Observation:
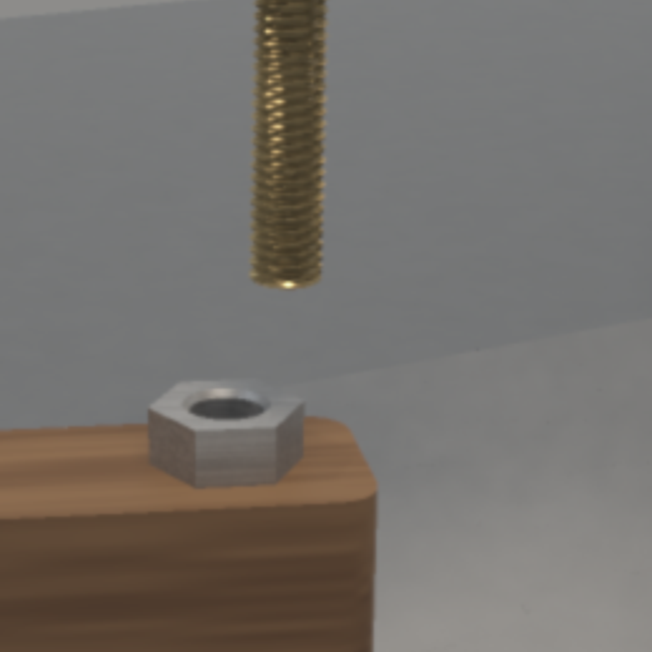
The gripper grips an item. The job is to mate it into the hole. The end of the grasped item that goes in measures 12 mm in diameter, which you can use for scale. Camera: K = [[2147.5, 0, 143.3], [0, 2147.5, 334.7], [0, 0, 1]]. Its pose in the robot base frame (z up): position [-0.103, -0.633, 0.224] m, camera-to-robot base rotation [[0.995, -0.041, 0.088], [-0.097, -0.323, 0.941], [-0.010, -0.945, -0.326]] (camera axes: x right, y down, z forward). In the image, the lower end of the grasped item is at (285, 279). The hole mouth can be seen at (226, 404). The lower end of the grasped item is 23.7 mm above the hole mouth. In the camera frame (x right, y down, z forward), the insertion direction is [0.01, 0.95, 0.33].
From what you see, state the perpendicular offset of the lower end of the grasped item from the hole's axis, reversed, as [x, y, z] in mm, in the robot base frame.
[-8.5, 7.3, 0.0]
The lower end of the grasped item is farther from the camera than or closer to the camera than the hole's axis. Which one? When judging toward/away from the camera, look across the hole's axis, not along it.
Closer
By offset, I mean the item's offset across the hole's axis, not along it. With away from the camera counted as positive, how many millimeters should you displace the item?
6.0 mm
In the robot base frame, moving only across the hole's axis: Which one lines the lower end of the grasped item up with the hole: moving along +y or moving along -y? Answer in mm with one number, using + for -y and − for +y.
-7.3
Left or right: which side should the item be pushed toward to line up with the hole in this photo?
left
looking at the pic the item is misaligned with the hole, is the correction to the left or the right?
to the left
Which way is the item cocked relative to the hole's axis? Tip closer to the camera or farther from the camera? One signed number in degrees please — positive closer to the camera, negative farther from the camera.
0
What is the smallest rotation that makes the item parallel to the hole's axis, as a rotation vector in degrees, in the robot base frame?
[0, 0, 0]
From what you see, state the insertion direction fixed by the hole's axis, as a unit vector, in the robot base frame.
[0.00, 0.00, -1.00]
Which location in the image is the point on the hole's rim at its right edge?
(263, 404)
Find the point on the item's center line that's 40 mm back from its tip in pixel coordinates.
(290, 31)
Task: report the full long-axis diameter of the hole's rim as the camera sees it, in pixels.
75 px
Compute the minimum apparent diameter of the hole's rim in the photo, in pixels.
27 px
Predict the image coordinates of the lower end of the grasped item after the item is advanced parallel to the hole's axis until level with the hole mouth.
(283, 417)
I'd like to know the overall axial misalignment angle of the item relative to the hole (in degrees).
1°
